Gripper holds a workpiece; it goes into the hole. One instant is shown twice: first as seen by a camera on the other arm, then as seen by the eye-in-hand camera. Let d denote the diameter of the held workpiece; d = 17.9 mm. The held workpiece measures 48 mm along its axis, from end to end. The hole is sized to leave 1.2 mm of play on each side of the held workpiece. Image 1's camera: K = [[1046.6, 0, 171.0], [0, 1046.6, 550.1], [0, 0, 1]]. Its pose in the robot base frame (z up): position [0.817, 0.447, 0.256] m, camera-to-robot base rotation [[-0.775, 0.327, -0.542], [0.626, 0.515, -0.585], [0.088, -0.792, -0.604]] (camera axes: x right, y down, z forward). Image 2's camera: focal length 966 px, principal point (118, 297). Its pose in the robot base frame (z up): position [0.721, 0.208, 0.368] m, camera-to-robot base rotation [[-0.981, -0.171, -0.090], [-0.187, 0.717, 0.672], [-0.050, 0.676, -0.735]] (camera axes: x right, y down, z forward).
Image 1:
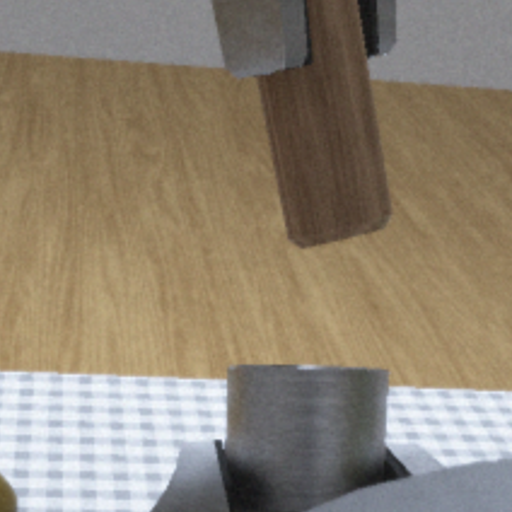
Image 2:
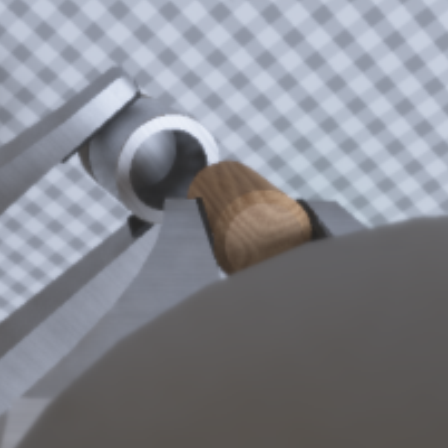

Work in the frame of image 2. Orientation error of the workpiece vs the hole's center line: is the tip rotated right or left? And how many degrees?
Right, 15°
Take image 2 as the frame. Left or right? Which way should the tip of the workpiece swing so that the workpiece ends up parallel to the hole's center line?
Left
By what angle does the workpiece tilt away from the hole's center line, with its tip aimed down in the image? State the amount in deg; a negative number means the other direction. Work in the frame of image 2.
6
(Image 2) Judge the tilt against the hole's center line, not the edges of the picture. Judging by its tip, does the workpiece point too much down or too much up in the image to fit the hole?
down
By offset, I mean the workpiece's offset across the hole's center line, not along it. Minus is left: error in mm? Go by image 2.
5 mm
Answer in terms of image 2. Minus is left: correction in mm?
-5 mm
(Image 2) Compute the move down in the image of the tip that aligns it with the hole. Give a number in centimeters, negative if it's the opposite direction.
-0.2
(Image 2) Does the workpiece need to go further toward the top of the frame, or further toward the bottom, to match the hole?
Further toward the top
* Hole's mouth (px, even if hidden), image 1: (307, 368)
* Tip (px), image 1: (342, 239)
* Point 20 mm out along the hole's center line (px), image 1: (313, 247)
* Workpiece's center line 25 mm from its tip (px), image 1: (314, 83)
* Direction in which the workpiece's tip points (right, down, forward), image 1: [0.23, 0.94, 0.26]
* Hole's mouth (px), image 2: (169, 170)
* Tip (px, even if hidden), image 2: (225, 199)
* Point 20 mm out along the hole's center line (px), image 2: (200, 190)
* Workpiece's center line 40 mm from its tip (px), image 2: (256, 233)
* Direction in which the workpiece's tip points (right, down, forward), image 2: [-0.03, -0.25, 0.97]
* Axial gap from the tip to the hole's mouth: 2.2 cm
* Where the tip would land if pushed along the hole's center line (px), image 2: (190, 177)
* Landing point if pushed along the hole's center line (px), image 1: (335, 369)
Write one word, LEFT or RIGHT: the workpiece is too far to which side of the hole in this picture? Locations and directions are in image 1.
RIGHT
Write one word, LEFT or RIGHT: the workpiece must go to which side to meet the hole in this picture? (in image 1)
LEFT
